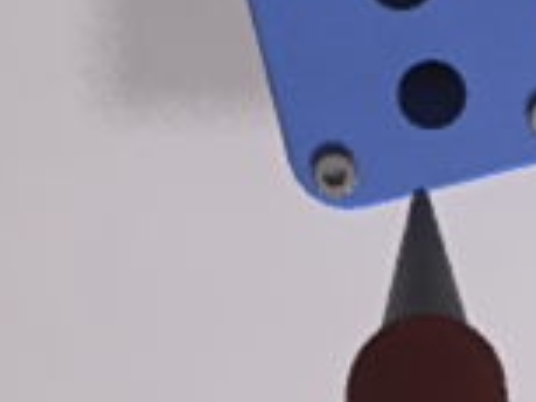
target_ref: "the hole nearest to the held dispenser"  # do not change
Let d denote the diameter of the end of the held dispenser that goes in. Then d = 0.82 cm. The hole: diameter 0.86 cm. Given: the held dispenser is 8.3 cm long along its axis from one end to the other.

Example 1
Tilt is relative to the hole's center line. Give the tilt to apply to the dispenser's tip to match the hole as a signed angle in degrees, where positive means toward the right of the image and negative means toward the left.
+2°
